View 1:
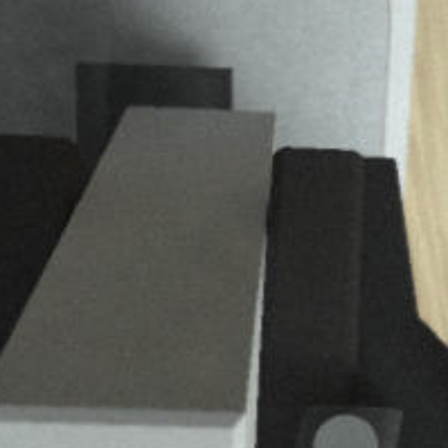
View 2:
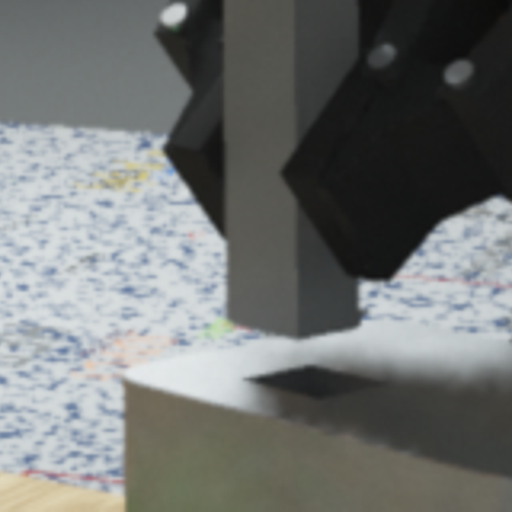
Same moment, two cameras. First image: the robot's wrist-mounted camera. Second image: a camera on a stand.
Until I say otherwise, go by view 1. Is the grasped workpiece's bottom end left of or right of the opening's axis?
right

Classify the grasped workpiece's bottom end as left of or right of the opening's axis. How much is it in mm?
5.9 mm right

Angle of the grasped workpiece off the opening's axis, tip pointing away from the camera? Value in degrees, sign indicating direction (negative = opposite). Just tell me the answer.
0

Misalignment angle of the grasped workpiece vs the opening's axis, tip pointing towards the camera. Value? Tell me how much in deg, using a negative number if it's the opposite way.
0

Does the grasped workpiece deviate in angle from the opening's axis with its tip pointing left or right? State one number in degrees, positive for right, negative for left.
0

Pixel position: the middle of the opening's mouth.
(154, 140)

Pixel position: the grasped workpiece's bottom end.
(202, 177)

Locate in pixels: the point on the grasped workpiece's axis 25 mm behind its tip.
(177, 274)

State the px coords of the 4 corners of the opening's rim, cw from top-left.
(75, 62), (233, 67), (230, 215), (78, 210)

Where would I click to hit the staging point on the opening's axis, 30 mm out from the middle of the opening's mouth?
(114, 244)

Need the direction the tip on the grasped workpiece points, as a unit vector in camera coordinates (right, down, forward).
[-0.01, -0.31, 0.95]

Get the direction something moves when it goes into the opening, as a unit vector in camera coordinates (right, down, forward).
[-0.02, -0.30, 0.95]

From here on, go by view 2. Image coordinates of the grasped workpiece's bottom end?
(293, 327)

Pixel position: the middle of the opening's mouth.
(315, 381)

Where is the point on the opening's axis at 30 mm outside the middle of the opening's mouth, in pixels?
(311, 188)

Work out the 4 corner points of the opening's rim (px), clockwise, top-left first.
(239, 379), (310, 364), (391, 383), (320, 399)

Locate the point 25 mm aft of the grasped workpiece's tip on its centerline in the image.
(291, 168)

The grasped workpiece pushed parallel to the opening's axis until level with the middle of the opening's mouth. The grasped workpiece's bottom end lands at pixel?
(294, 373)

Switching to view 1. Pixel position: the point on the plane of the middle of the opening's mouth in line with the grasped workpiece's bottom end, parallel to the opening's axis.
(207, 155)
